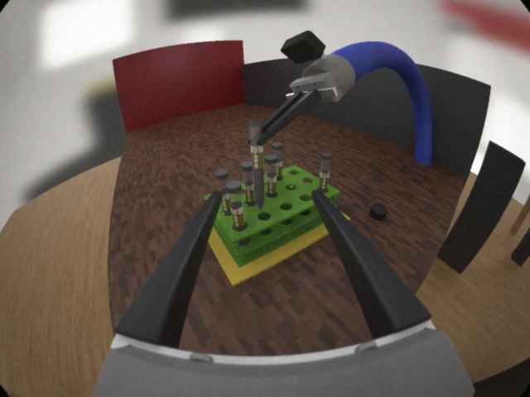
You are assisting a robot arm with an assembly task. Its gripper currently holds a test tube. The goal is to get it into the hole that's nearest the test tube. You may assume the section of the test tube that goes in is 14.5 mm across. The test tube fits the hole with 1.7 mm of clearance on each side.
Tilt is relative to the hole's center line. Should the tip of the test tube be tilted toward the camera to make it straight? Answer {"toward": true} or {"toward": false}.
{"toward": false}
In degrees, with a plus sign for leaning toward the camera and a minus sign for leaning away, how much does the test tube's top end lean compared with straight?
-15.1°
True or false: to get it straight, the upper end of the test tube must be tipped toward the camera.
True
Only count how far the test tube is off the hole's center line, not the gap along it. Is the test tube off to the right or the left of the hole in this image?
The left
